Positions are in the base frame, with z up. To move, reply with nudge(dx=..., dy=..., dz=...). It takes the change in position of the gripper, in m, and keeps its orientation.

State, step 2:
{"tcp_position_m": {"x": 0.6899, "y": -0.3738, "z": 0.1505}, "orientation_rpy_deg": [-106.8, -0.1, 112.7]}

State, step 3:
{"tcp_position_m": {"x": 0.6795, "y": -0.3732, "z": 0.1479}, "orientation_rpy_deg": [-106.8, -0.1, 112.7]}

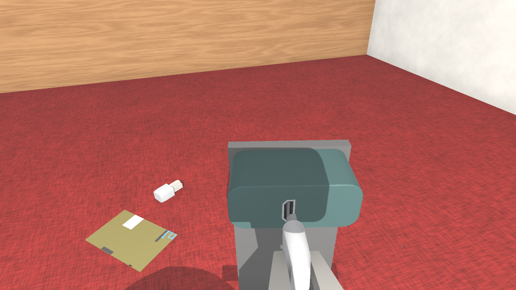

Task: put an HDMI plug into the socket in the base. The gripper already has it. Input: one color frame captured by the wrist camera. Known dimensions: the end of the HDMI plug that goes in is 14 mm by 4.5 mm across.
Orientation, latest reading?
[-106.8, -0.1, 112.7]

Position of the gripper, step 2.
{"x": 0.6899, "y": -0.3738, "z": 0.1505}

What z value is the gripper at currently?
0.1479
